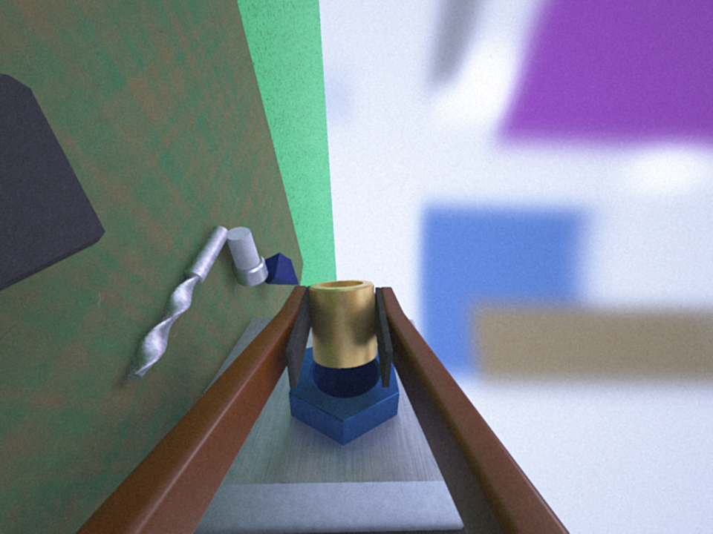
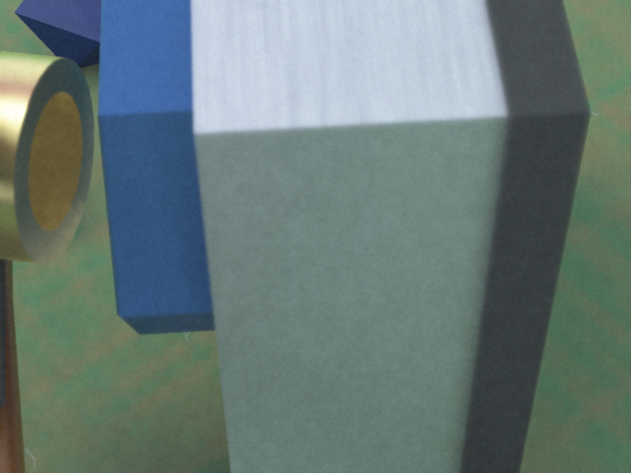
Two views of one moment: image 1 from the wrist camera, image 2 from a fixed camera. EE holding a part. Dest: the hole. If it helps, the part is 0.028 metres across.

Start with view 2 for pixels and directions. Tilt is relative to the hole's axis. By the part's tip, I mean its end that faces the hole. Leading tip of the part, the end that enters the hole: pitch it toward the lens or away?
Away
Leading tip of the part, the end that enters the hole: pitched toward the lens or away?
Toward the lens
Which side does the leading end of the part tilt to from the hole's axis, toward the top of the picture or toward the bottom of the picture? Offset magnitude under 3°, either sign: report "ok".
down
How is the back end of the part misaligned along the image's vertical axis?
Tilted up
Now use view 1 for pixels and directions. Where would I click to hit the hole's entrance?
(345, 368)
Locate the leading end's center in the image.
(345, 353)
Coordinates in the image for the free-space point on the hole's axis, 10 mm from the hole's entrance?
(345, 351)
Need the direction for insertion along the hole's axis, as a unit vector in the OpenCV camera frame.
[-0.03, 0.93, 0.37]
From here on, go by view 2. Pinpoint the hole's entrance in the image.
(120, 160)
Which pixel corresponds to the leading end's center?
(56, 161)
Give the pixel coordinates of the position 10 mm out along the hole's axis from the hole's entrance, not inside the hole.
(45, 164)
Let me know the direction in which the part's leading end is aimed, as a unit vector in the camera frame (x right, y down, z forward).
[0.97, 0.12, -0.20]
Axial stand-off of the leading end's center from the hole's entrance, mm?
8.6 mm
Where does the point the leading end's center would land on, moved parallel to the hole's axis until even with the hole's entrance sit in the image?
(120, 158)
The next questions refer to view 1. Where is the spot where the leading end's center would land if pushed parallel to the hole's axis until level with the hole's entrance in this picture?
(345, 368)
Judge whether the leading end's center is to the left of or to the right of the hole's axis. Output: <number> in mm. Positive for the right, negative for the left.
-0.1
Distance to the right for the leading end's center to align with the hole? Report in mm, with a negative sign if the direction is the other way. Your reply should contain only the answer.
0.1
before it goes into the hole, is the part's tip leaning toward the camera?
yes
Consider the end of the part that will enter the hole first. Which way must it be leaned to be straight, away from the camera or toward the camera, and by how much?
Away from the camera, 16°
